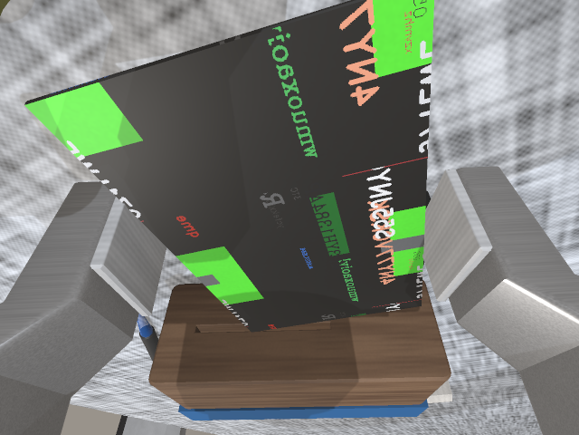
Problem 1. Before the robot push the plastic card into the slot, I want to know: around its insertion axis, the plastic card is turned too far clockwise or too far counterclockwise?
Too far counterclockwise
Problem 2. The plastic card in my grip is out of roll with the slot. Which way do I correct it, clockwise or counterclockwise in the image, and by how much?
Clockwise, by 2.3°.
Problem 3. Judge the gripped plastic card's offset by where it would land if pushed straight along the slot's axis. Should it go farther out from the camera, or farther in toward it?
Farther out from the camera, 15 mm.
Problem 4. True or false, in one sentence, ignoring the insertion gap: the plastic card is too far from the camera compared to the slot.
False, it is not too far from the camera.
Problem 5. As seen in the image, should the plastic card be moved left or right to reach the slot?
Left
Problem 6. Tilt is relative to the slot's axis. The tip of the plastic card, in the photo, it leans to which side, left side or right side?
right
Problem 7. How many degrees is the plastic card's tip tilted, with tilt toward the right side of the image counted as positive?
12.2°
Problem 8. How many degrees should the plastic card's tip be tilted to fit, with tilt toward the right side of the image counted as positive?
-12.2°
